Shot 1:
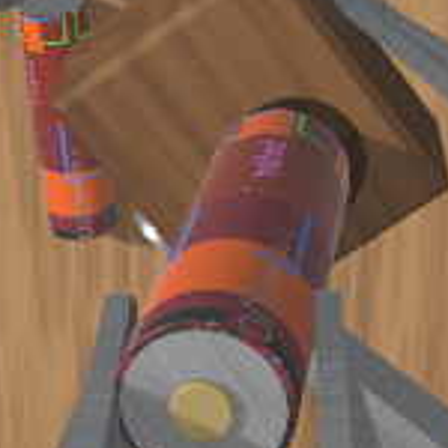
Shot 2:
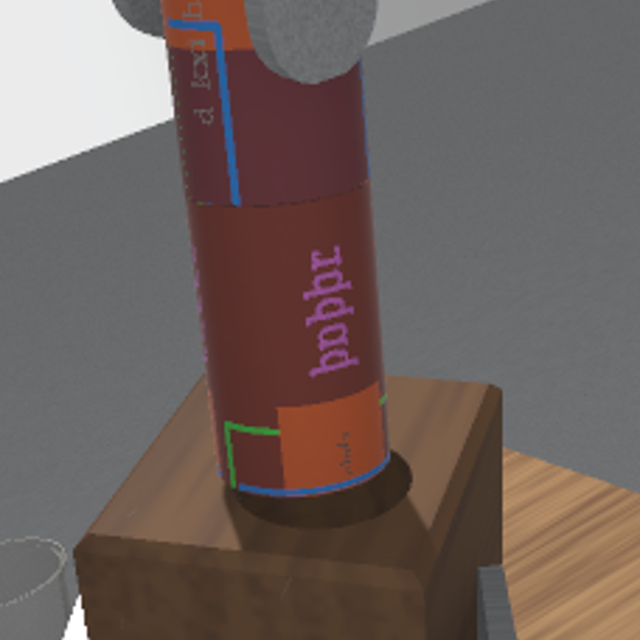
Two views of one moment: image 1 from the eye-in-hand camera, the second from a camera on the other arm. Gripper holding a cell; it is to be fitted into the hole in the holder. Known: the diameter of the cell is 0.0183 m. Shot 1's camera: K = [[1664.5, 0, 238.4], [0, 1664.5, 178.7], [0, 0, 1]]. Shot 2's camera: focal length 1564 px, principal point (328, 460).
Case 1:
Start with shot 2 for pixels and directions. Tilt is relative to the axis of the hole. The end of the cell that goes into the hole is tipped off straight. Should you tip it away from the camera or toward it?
away
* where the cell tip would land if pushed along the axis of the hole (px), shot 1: (281, 169)
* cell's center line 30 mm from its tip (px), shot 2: (277, 182)
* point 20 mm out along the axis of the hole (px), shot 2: (311, 307)
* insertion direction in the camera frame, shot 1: [0.03, -0.40, 0.92]
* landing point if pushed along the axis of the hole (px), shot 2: (305, 476)

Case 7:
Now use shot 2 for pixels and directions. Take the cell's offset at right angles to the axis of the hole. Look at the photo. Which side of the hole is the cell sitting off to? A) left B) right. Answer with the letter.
A
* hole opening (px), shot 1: (296, 163)
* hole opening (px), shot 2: (322, 480)
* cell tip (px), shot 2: (304, 463)
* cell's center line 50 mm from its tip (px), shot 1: (226, 339)

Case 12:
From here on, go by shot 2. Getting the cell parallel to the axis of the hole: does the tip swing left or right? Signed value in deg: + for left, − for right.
+1

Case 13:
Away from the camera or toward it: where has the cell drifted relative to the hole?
Away from it
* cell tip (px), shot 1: (281, 174)
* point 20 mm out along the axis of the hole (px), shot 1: (296, 227)
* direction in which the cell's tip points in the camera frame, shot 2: [0.08, 0.91, 0.40]

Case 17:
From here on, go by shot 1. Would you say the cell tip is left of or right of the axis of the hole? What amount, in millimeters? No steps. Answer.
left, 2.0 mm

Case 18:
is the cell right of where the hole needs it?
no

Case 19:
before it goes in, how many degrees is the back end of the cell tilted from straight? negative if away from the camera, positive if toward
+3°

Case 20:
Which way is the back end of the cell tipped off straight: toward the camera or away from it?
The back end is tipped toward the camera.
